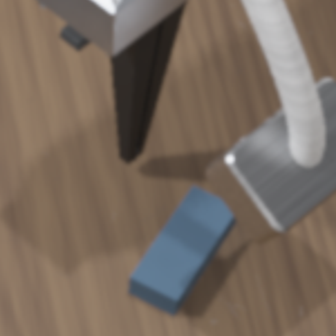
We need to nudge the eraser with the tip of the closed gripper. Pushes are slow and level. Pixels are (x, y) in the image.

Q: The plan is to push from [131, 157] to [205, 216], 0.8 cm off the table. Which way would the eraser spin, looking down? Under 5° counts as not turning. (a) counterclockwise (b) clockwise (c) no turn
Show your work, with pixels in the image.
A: In the image, it goes mostly right.
The center of mass is at [183, 249].
The push's line passes above the center of mass.
Pushing right, above the center of mass, turns it clockwise.
Answer: b
